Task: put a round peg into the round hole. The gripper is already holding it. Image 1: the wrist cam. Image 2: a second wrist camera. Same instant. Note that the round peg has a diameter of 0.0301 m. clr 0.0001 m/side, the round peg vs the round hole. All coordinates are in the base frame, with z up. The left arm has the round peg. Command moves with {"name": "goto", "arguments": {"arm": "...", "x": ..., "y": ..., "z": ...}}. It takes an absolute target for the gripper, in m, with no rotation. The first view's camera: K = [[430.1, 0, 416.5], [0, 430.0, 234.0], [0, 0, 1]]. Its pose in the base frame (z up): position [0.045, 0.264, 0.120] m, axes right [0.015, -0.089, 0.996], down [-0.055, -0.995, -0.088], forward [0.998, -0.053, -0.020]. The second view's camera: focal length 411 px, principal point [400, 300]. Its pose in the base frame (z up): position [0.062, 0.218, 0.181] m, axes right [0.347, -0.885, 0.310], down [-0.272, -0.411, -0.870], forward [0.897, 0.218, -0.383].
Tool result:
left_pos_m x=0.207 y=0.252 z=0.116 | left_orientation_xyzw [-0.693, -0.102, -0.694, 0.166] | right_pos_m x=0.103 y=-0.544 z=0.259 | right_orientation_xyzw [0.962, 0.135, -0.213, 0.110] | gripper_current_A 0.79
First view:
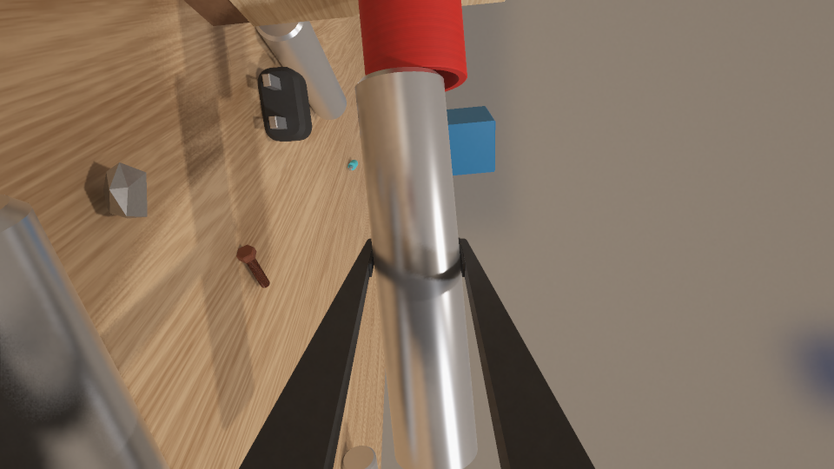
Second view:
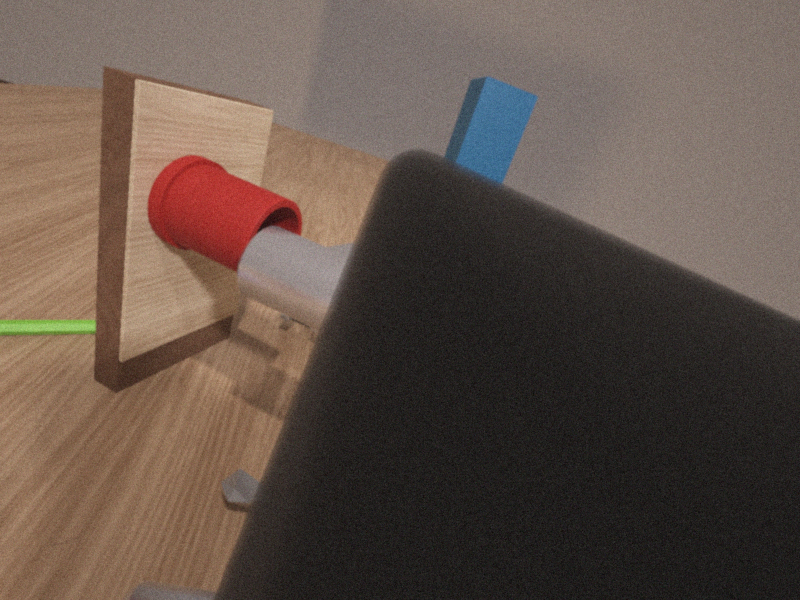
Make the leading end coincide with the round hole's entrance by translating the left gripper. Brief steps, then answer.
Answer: Now at x=0.207 y=0.252 z=0.116
Move by x=0.009 y=0.001 z=0.006
x: 0.207 + 0.009 = 0.216
y: 0.252 + 0.001 = 0.253
z: 0.116 + 0.006 = 0.122
Answer: {"name": "goto", "arguments": {"arm": "left", "x": 0.216, "y": 0.253, "z": 0.122}}
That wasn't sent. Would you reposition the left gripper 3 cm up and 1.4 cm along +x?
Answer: {"name": "goto", "arguments": {"arm": "left", "x": 0.221, "y": 0.252, "z": 0.146}}
